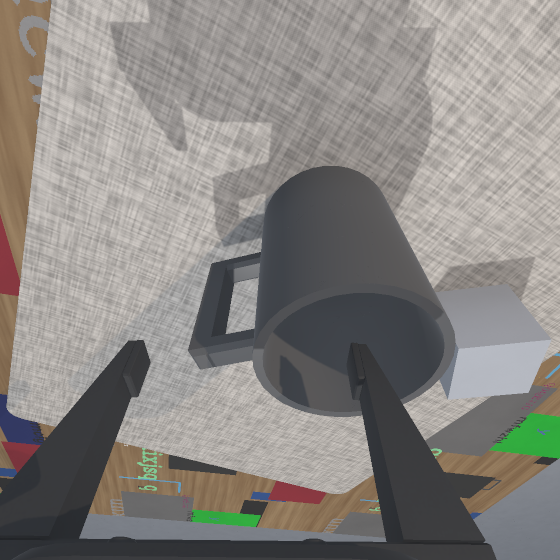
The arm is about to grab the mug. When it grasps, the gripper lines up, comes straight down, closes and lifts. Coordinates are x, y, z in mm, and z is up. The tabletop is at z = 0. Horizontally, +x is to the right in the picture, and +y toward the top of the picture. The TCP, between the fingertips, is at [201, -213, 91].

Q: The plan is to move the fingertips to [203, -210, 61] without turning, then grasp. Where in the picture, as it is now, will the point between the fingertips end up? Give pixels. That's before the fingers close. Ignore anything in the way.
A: [256, 290]

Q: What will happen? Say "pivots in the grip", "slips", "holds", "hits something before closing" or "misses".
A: holds

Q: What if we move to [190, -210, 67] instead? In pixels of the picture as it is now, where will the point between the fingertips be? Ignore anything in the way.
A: [222, 299]

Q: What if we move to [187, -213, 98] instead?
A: [204, 367]
